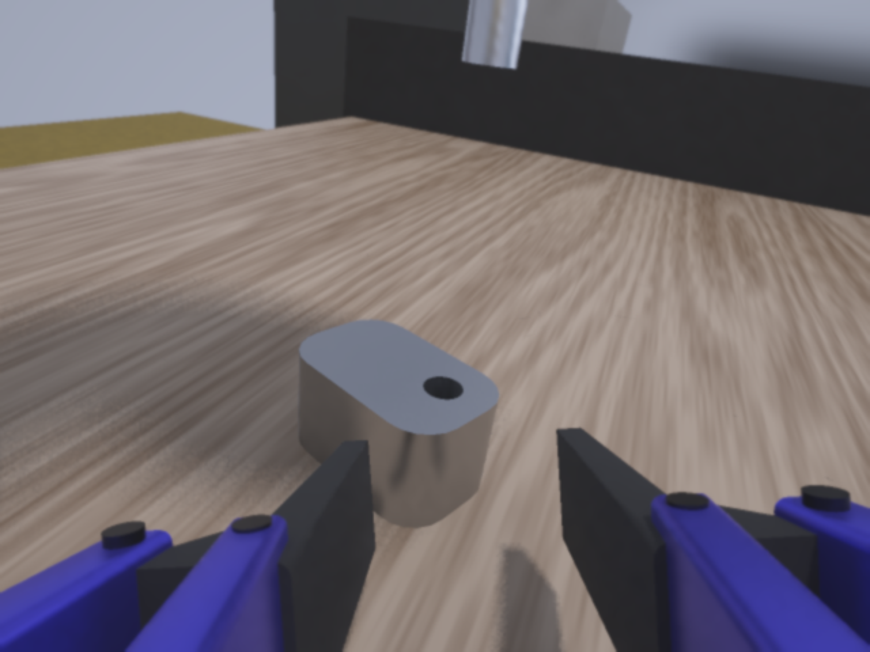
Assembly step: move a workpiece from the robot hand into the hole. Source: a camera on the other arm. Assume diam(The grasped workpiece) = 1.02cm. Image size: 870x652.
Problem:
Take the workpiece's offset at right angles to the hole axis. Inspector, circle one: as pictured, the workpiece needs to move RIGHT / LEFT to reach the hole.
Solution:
Right

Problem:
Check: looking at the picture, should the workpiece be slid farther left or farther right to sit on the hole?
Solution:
Farther right

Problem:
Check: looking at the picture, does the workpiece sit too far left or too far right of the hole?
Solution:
Too far left

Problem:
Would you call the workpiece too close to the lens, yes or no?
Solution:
Yes

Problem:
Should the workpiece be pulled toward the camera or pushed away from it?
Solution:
pushed

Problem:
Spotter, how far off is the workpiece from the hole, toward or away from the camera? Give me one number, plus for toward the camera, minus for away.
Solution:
+4.2 mm
